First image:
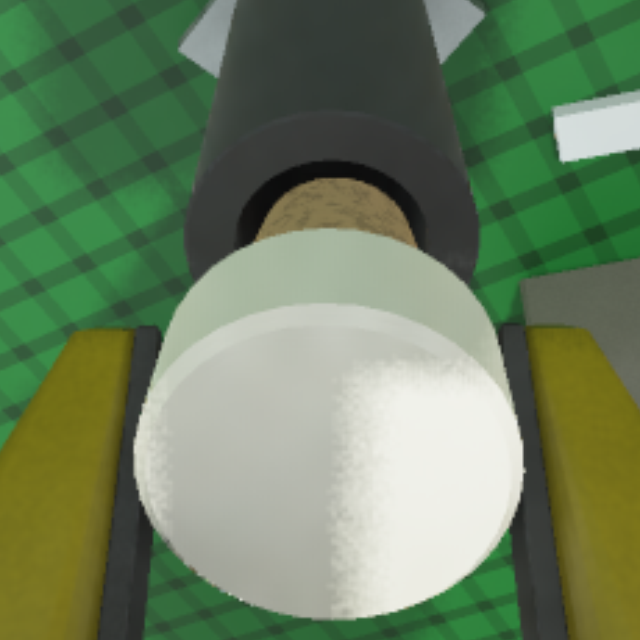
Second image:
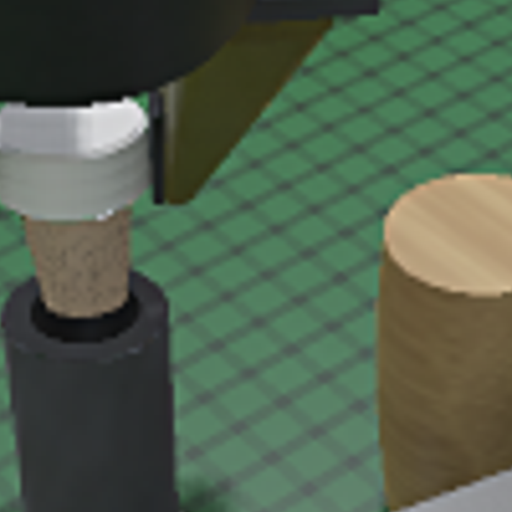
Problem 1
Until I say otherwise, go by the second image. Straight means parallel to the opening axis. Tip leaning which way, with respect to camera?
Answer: Toward the camera.
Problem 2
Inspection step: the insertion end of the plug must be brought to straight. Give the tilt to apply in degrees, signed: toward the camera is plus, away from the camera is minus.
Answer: -5°
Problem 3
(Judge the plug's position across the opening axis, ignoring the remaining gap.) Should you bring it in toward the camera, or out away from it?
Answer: In toward the camera
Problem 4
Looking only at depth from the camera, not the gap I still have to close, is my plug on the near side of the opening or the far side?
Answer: It's on the far side.
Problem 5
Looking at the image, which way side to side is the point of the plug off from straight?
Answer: Right
